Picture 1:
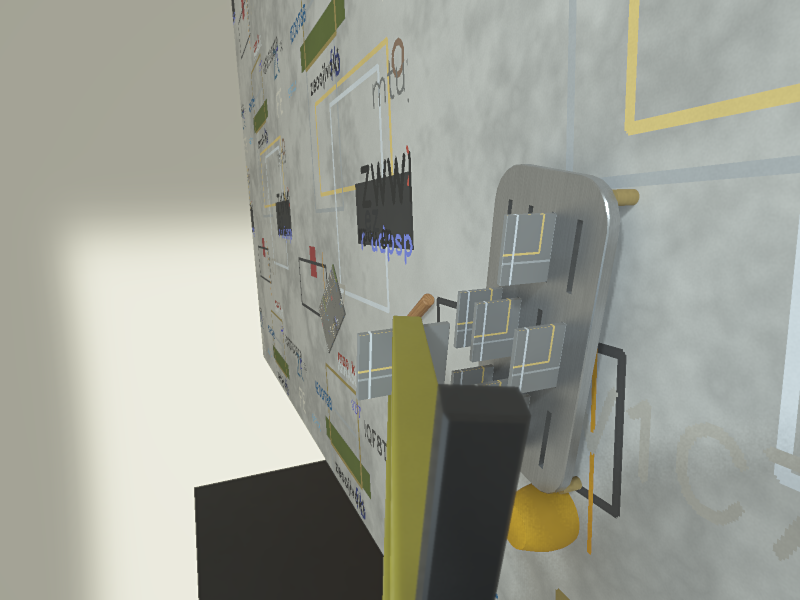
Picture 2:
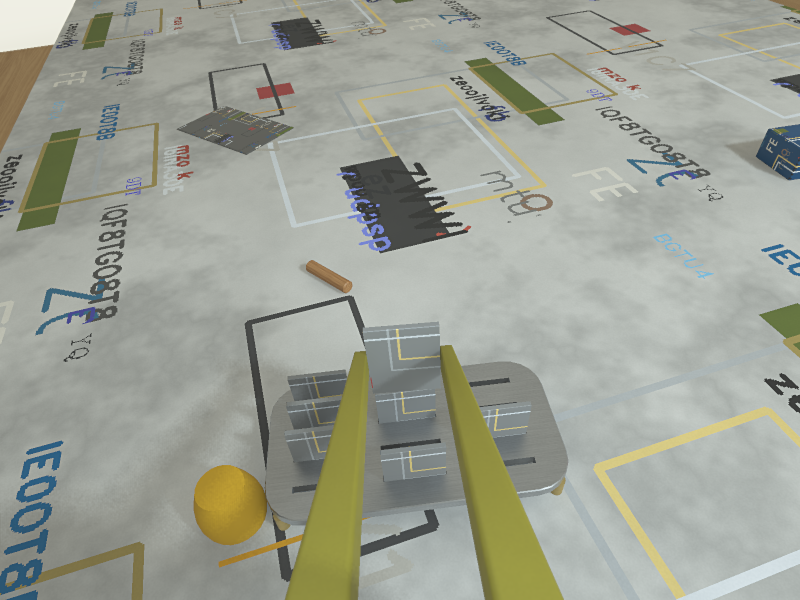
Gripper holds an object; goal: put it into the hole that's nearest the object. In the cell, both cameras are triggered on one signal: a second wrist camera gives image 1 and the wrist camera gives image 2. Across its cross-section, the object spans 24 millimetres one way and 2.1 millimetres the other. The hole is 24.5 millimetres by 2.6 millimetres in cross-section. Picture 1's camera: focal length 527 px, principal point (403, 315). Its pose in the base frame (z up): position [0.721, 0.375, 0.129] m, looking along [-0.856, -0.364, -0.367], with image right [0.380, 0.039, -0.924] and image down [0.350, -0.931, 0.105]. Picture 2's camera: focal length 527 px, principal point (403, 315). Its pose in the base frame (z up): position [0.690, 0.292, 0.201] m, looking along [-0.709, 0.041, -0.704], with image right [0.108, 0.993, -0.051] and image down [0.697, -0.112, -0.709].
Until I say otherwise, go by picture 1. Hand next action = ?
Turn the object 3.2° counterclockwise, as seen from its tail end. Then slide it straight in.
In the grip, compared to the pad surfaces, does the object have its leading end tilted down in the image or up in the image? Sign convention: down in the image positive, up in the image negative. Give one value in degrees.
-0.9
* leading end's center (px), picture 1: (446, 353)
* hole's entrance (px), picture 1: (536, 340)
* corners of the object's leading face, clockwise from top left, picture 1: (447, 321), (450, 323), (444, 385), (442, 382)
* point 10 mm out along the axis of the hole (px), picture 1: (513, 343)
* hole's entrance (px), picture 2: (410, 445)
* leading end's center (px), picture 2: (406, 389)
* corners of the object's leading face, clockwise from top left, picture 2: (373, 389), (440, 383), (440, 388), (373, 394)
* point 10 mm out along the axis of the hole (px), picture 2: (409, 431)
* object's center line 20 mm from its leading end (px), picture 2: (403, 351)
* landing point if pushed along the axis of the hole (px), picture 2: (411, 445)
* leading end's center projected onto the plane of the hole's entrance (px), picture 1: (536, 340)
